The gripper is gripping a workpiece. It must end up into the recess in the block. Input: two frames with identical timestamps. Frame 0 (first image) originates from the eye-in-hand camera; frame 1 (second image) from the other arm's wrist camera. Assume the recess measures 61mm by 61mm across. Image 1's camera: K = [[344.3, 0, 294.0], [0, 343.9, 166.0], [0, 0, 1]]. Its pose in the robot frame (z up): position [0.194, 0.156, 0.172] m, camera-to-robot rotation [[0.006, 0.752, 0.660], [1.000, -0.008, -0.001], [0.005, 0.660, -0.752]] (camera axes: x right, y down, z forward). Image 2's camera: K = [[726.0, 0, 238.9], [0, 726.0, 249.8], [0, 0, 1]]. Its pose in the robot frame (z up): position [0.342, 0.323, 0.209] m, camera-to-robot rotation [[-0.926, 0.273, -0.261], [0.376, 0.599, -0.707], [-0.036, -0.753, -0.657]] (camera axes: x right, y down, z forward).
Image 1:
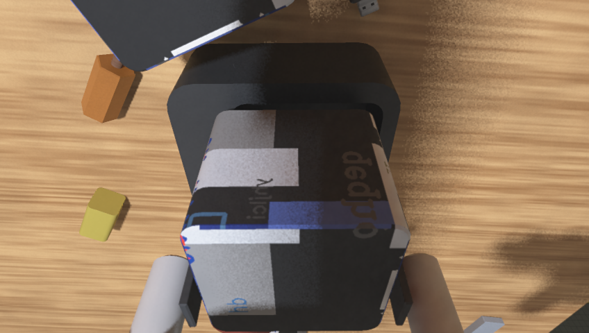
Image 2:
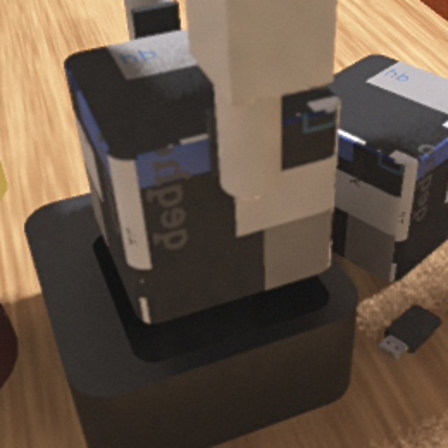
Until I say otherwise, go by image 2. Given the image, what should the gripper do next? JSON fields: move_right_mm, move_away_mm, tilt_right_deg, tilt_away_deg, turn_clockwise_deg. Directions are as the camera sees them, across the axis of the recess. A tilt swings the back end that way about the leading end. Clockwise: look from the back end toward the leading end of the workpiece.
{"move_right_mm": -1.5, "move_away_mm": -5.9, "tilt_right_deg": 0, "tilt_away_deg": 0, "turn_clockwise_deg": 0}

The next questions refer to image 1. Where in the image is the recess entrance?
[306, 162]

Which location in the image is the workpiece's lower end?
[294, 169]

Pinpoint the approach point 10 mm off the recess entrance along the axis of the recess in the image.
[307, 178]

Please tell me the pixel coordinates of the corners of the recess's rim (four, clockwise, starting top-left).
[229, 103], [385, 102], [365, 207], [245, 208]

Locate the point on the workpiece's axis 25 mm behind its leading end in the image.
[295, 214]

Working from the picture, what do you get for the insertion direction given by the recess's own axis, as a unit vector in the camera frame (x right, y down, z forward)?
[0.00, -0.66, 0.75]

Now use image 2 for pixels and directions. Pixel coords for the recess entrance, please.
[205, 268]

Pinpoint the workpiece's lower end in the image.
[207, 237]

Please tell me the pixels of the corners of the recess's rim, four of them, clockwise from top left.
[88, 237], [256, 191], [337, 303], [139, 368]

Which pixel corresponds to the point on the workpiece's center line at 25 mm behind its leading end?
[201, 171]

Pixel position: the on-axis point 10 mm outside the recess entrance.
[203, 244]

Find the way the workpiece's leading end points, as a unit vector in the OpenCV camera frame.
[0.04, 0.75, 0.66]

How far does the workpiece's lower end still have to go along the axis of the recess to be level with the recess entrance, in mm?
8.0 mm

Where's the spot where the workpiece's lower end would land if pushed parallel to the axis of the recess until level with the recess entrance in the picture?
[209, 256]

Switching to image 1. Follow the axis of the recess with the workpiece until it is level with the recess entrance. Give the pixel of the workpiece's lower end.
[294, 157]

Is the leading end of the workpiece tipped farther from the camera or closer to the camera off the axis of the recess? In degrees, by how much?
0.0°

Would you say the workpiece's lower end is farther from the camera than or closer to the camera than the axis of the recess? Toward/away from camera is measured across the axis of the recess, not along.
closer

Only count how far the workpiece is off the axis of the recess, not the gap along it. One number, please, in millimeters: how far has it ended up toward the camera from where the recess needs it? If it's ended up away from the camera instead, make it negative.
+3.2 mm
